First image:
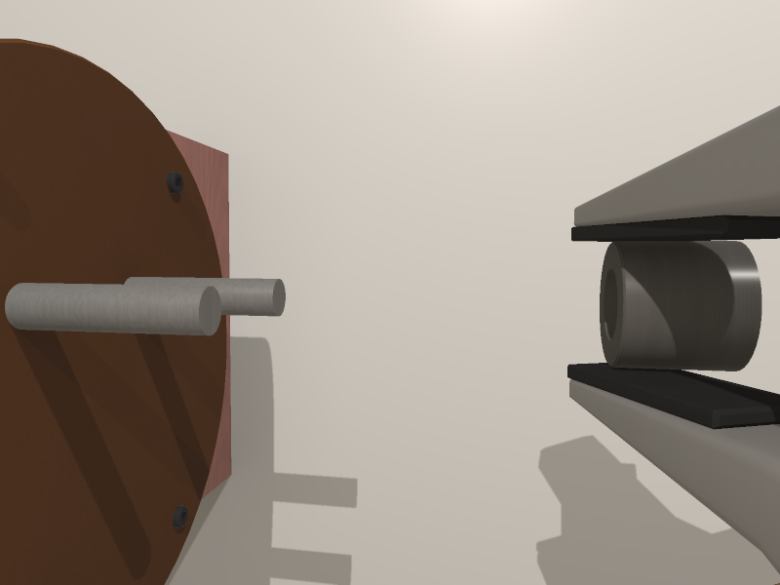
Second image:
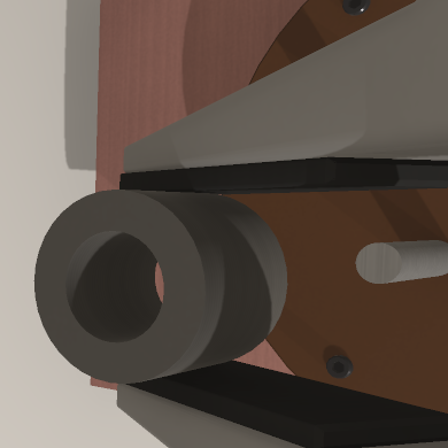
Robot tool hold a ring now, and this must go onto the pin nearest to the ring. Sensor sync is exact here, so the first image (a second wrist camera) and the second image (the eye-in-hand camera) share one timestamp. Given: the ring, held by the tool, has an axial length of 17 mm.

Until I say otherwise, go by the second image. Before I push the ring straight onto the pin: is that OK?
Yes. It's lined up and straight, so push it straight on.
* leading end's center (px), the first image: (610,304)
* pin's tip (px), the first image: (279,297)
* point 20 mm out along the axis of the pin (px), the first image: (397,300)
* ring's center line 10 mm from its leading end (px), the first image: (680,305)
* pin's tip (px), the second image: (378,263)
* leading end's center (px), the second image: (200,278)
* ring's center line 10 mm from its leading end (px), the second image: (152,283)
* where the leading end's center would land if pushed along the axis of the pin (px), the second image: (372,263)
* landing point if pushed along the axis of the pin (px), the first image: (280,297)
